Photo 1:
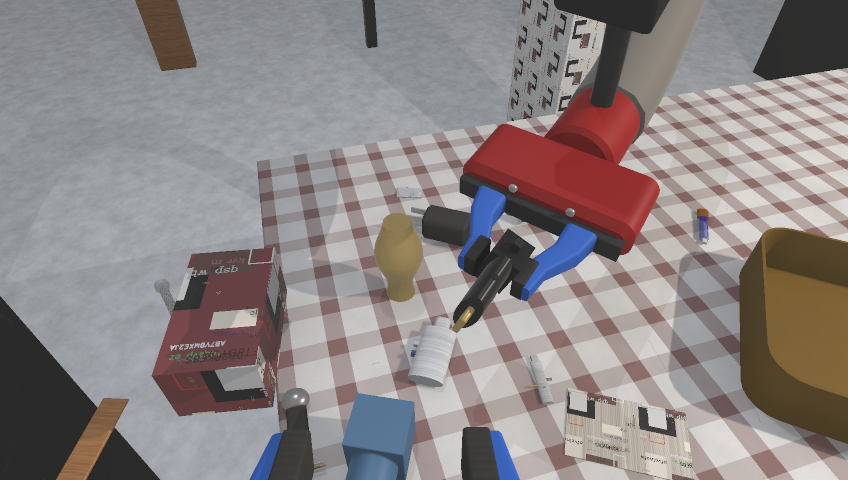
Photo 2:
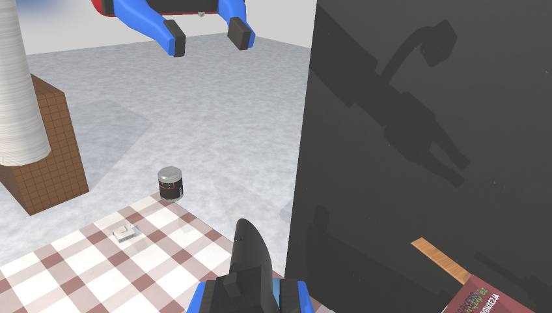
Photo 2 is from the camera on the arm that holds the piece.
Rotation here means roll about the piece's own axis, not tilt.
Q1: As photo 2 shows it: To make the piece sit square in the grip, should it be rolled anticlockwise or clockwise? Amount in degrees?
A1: Clockwise, 18°
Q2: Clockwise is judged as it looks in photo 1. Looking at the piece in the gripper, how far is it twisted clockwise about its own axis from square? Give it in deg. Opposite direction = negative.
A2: 18
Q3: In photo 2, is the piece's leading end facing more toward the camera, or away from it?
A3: Away
